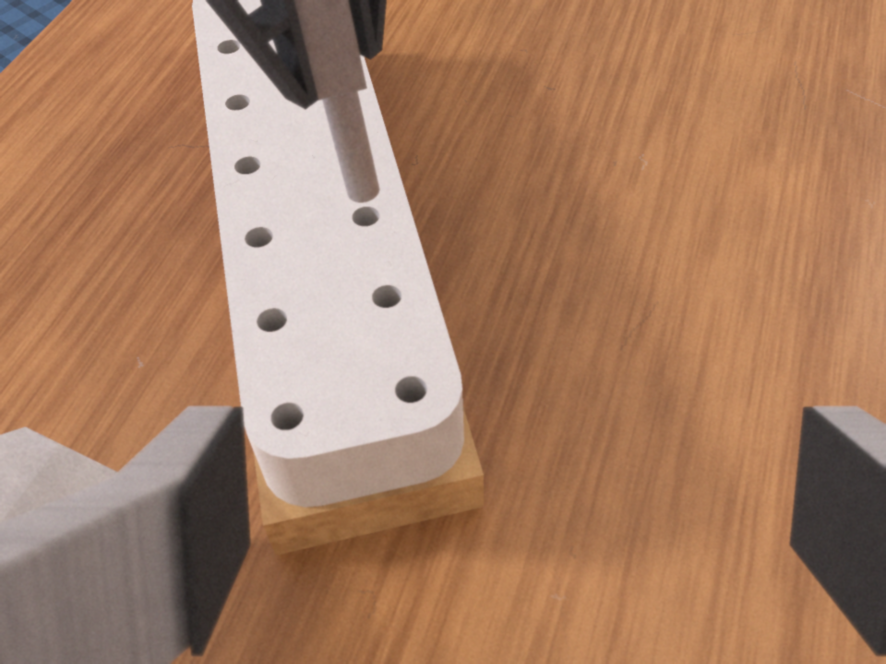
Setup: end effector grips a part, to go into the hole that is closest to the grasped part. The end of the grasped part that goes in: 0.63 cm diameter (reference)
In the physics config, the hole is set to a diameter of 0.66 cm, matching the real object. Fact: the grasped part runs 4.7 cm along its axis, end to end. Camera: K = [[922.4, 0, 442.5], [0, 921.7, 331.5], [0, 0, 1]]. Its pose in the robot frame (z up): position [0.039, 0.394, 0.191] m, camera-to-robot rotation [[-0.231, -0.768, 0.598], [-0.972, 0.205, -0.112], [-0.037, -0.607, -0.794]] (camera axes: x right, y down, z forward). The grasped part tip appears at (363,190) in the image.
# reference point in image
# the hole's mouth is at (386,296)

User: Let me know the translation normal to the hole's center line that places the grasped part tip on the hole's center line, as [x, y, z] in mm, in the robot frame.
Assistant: [-1.0, -1.7, 0.0]

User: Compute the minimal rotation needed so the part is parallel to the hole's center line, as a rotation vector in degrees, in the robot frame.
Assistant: [4, 0, 0]

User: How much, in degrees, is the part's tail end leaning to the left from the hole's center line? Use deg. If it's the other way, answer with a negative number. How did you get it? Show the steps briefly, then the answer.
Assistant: Tip at (363,190)
30 mm back along its center line: (331,61)
If it were straight, that would be at (344,59)
The difference has a component of 13.0 px to the left
At about 6.02 px/mm, that's 13.0 / 6.02 = 2.2 mm
Its tail end leans asin(2.2 / 30) = 4° that way, so its tip points to the right
=> 4

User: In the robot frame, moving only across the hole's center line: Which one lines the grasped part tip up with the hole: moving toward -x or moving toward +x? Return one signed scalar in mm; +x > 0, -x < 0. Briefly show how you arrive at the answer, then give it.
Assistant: Move to the right ≈ 1.8 mm, along [-0.09, -1.00, 0.00]
Move further from the camera ≈ -0.9 mm, along [1.00, -0.09, 0.00]
x: 1.8 × -0.09 + -0.9 × 1.0 = -1.1 mm
=> -1.1

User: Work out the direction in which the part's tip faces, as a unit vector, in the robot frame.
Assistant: [-0.01, -0.07, -1.00]

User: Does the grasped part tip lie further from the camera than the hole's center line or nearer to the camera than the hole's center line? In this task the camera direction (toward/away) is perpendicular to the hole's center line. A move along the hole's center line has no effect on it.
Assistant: Further
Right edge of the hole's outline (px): (401,294)
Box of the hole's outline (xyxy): [371, 285, 401, 307]
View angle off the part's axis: 47°
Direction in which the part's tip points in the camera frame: [0.11, 0.59, 0.80]
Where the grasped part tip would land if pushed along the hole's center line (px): (378,294)
